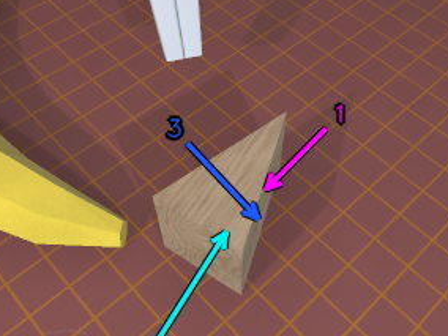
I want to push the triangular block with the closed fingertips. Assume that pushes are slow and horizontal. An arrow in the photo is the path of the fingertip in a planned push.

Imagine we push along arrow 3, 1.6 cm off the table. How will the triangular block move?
It slides, and turns clockwise by about 35° (seen from above).
